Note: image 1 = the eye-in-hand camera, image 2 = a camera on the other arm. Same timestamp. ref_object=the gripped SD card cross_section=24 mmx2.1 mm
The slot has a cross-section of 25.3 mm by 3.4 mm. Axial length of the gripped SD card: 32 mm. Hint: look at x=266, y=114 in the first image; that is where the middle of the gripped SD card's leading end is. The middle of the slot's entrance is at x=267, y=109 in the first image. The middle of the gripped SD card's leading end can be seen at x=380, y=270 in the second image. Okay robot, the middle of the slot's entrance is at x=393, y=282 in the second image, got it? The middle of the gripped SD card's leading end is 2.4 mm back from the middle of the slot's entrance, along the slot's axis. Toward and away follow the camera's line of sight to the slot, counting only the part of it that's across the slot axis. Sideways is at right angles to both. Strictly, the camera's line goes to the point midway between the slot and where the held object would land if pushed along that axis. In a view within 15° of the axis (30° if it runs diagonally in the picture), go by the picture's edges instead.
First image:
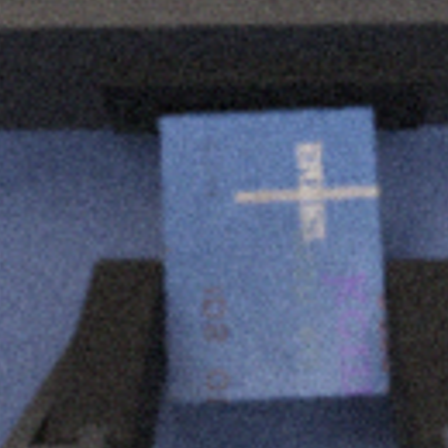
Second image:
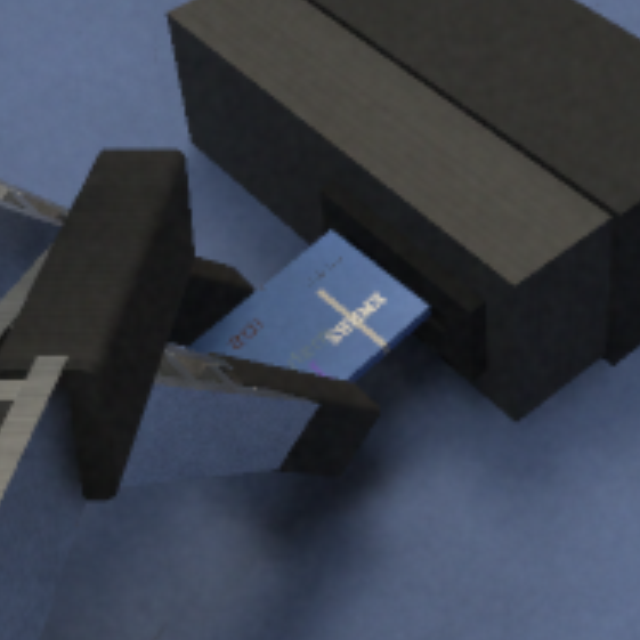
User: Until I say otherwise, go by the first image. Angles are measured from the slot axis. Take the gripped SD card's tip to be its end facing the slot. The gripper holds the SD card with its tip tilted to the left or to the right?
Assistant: The tip is tilted to the left.

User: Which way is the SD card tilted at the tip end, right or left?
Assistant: Left

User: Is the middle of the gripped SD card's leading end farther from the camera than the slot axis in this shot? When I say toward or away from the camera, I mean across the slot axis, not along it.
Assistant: no

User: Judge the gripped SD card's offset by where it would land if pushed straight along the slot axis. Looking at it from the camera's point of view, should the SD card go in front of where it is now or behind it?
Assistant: behind

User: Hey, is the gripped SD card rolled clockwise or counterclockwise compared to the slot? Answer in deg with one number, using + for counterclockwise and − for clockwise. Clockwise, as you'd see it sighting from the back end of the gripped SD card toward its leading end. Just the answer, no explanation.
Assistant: 0

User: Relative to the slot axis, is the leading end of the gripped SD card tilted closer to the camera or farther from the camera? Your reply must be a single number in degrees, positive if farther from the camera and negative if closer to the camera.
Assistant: -9

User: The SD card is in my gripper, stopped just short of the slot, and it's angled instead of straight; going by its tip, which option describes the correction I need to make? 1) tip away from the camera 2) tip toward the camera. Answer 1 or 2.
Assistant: 1
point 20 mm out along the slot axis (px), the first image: x=269, y=274
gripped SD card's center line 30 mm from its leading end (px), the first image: x=278, y=380
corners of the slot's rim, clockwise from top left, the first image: x=158, y=105, x=375, y=102, x=372, y=113, x=161, y=115
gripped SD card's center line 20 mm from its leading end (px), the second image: x=286, y=350
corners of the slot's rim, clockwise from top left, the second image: x=345, y=235, x=444, y=318, x=445, y=332, x=346, y=249
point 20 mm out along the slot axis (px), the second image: x=296, y=347
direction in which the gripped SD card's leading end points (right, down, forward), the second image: [0.70, -0.56, 0.44]
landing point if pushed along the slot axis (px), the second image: x=391, y=262
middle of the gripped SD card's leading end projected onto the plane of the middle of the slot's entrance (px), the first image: x=266, y=95
